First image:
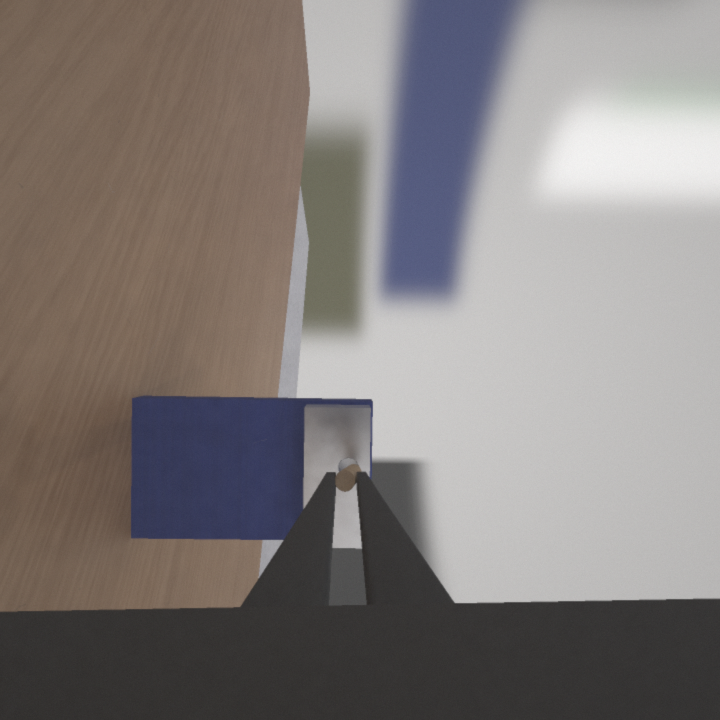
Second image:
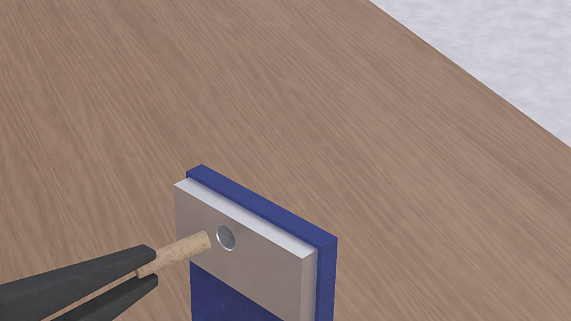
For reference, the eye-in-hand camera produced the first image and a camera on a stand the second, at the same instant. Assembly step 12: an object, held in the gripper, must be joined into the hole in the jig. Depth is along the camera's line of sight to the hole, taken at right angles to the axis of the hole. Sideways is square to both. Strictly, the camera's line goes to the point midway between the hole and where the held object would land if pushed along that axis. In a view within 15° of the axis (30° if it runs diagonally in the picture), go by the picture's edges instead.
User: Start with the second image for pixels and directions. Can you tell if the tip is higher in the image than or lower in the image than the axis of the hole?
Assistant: higher

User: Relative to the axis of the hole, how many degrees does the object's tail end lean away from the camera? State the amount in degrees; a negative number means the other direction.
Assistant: 18

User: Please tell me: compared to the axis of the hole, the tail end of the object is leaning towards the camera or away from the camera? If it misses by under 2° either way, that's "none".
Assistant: away

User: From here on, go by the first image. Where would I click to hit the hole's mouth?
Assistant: (348, 468)

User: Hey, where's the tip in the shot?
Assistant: (353, 472)

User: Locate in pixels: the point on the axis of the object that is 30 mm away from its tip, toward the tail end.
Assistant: (345, 479)

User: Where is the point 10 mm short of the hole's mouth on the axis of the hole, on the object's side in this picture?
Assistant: (348, 476)

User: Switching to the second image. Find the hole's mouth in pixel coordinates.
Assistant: (225, 237)

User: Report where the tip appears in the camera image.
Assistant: (206, 239)

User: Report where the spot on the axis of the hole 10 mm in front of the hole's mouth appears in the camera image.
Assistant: (208, 247)

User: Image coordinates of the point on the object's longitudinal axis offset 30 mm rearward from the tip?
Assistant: (142, 266)

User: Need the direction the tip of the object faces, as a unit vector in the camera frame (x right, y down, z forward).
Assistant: [0.87, -0.35, 0.34]

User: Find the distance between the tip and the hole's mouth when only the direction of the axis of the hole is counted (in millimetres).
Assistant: 9.3 mm

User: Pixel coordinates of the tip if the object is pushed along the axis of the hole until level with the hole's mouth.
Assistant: (222, 230)

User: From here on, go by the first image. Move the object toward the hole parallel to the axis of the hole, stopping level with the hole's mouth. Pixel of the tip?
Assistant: (353, 465)
